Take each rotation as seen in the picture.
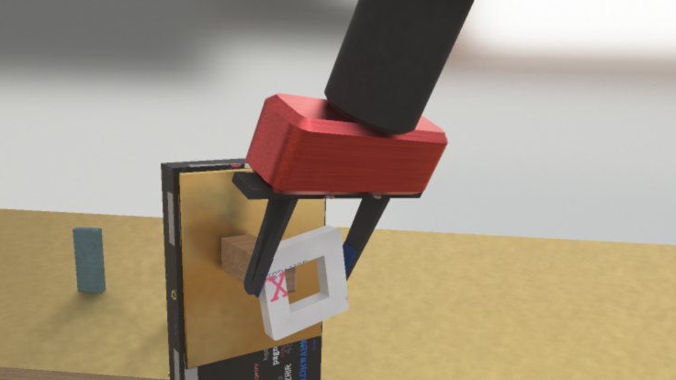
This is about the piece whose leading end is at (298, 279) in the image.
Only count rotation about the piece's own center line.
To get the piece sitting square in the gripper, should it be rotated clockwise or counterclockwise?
Clockwise
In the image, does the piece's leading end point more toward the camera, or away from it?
Away
